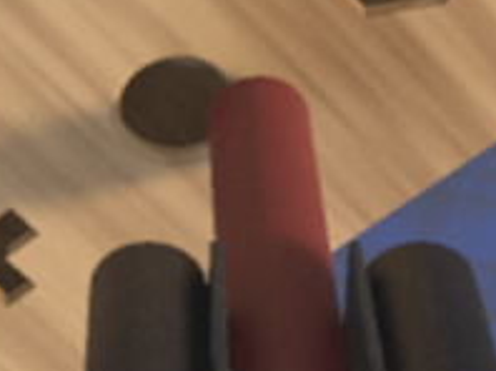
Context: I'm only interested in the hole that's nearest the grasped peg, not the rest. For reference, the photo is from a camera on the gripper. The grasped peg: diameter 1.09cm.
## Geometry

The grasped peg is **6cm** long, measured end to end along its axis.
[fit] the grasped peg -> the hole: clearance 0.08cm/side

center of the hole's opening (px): (176, 111)
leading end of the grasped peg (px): (258, 119)
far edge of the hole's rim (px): (181, 159)
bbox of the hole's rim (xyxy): [118, 62, 234, 159]
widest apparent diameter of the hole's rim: 116 px
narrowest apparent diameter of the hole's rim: 97 px
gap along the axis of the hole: 2 mm
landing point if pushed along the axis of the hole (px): (257, 110)
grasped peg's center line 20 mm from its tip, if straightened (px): (274, 236)
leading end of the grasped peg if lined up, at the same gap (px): (176, 120)
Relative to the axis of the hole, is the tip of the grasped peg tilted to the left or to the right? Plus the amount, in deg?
1.1 degrees right
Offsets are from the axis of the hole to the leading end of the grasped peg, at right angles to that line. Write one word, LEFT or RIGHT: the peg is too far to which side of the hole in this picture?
RIGHT
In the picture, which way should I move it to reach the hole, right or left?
left
